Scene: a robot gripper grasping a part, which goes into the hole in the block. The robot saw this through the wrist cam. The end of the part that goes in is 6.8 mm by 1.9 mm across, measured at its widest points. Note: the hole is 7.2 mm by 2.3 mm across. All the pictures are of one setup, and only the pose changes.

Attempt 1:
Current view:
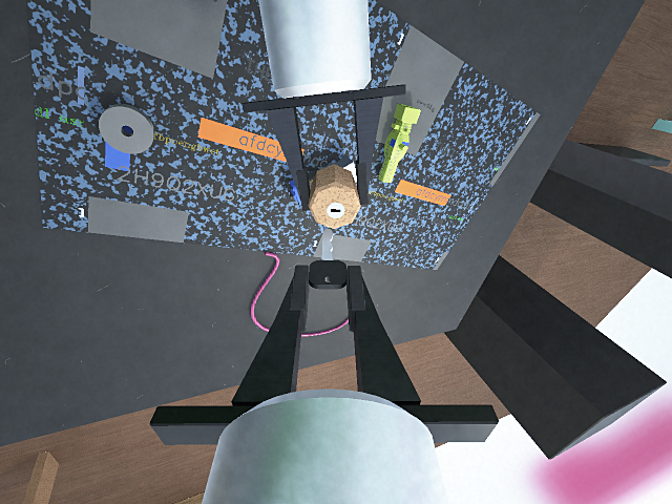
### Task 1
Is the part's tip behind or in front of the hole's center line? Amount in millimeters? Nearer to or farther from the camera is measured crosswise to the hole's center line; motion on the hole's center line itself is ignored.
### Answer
In front, 2 mm
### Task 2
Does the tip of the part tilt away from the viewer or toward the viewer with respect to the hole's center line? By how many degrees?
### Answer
0 degrees
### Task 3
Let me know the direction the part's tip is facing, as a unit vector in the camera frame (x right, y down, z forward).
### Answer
[-0.02, -0.59, 0.81]

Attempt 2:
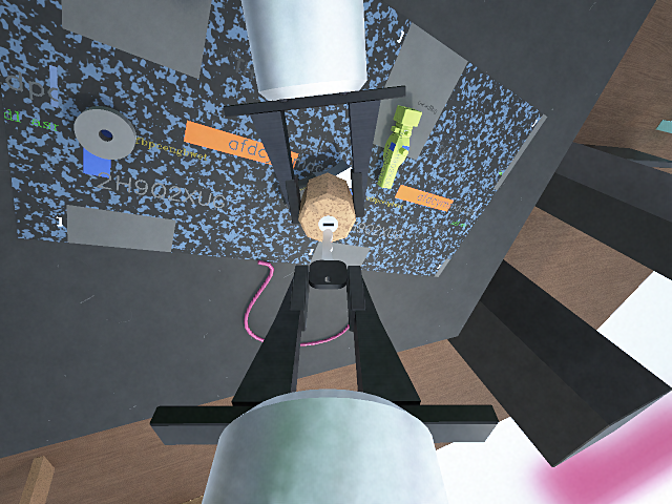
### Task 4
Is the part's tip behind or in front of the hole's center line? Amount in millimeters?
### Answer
0 mm
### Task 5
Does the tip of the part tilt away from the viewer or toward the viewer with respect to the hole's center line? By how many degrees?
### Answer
0 degrees
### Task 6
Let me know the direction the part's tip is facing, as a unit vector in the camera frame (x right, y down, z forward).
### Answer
[-0.02, -0.59, 0.81]

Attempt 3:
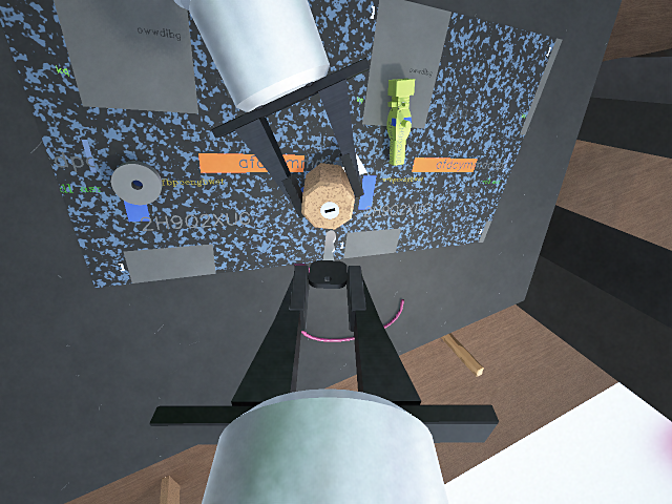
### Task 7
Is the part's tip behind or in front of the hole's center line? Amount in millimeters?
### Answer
Behind, 4 mm
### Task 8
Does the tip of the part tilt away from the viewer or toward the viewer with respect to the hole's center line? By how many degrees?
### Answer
Away, 2 degrees
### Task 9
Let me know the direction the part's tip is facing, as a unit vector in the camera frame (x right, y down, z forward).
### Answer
[0.03, -0.57, 0.82]

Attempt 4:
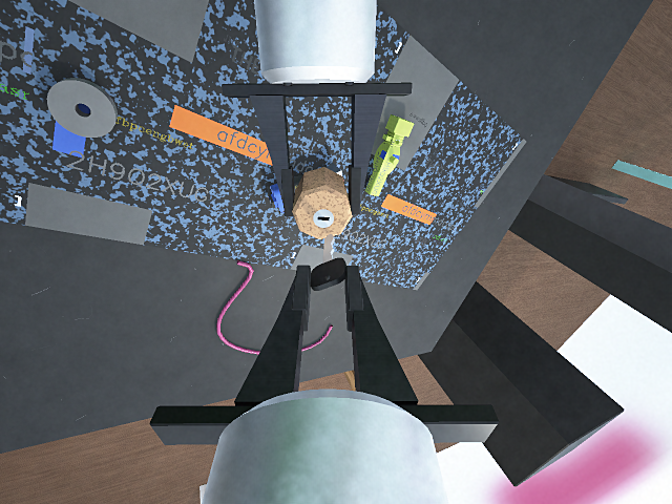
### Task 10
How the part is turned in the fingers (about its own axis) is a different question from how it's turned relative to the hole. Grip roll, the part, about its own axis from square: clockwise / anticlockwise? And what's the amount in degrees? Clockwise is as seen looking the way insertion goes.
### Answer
Anticlockwise, 26 degrees
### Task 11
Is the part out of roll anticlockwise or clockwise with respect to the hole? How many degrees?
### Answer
Anticlockwise, 31 degrees
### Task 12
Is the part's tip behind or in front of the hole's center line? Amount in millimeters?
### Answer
Behind, 12 mm
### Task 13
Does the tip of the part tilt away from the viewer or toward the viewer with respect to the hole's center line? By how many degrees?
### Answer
Away, 3 degrees
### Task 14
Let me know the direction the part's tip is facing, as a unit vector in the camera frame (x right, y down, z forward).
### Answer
[0.01, -0.51, 0.86]

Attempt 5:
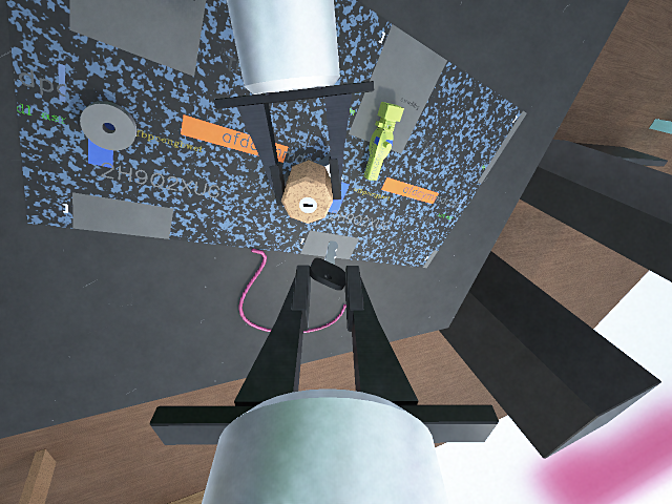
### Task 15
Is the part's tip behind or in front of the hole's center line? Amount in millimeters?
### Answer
Behind, 7 mm
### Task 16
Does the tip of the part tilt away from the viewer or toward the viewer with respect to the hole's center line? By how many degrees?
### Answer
Away, 12 degrees
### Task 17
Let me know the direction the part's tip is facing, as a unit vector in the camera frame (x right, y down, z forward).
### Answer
[0.07, -0.40, 0.91]

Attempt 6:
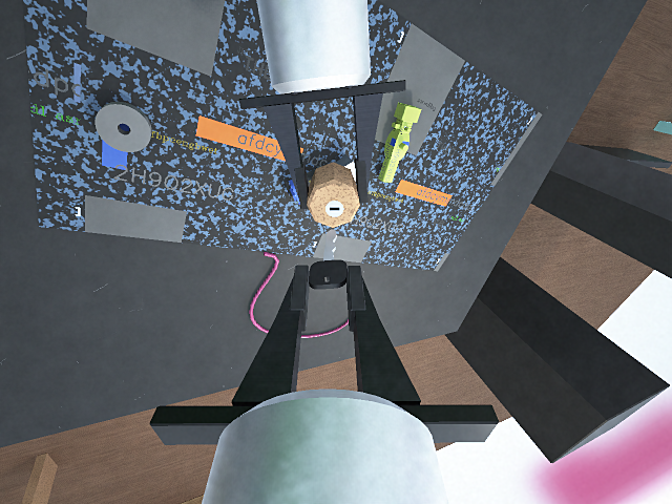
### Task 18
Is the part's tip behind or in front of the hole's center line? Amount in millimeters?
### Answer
Behind, 1 mm
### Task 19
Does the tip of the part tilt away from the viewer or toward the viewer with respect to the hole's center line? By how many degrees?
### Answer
0 degrees
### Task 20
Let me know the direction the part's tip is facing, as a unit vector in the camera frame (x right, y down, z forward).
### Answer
[0.05, -0.58, 0.81]

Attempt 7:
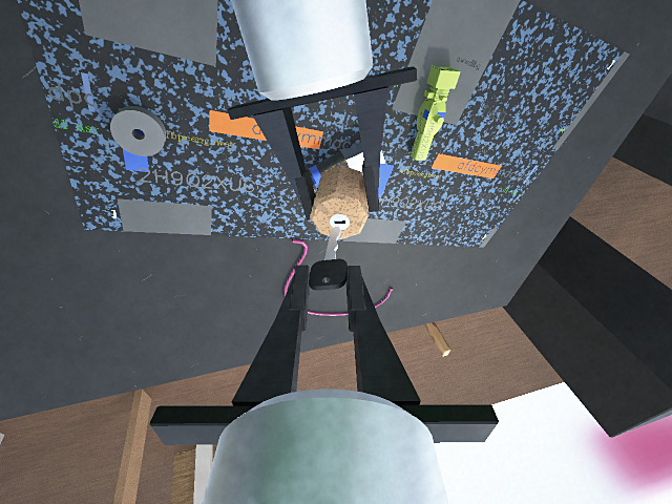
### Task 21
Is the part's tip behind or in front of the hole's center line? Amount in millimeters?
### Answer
0 mm
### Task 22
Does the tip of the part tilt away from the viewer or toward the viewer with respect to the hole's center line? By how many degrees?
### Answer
Away, 5 degrees
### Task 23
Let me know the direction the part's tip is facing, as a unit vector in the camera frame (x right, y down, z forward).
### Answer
[0.11, -0.63, 0.77]

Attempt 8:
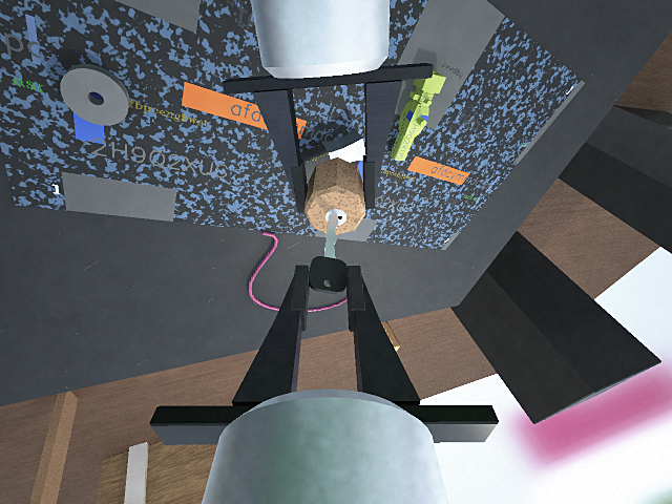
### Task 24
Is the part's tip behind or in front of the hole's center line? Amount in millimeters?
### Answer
In front, 3 mm
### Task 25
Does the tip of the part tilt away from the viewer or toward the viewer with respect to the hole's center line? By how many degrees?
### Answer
Toward, 10 degrees
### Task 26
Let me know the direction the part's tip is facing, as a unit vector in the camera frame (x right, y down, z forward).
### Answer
[0.07, -0.81, 0.58]
